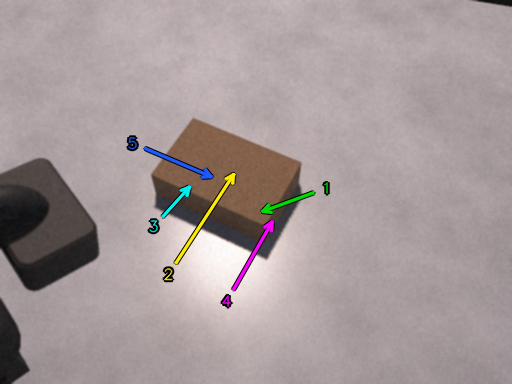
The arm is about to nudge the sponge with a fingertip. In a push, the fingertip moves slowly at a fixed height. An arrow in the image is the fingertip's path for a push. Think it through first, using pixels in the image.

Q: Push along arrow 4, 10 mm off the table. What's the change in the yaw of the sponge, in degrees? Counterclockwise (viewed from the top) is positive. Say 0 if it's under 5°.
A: Center of mass: [227, 178]
Path: [233, 289] to [272, 222]
Looking along the push, its line passes 47 mm right of the center of mass.
Pushing on the right turns it counterclockwise.
Answer: 18
